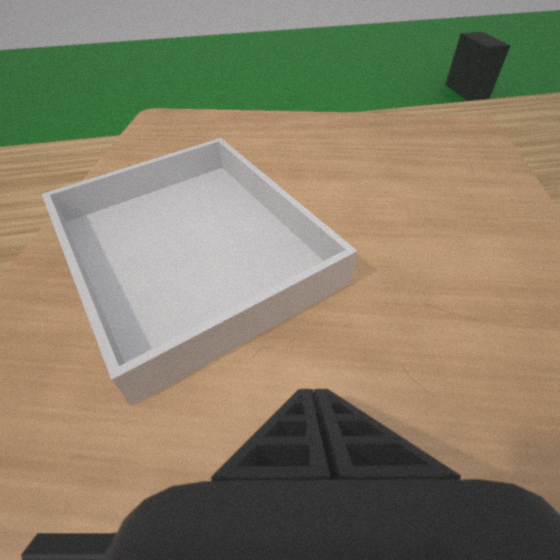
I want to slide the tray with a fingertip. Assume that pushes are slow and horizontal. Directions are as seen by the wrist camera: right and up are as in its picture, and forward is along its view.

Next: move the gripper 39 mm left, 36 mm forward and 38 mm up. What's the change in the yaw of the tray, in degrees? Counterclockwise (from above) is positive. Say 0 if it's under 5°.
0
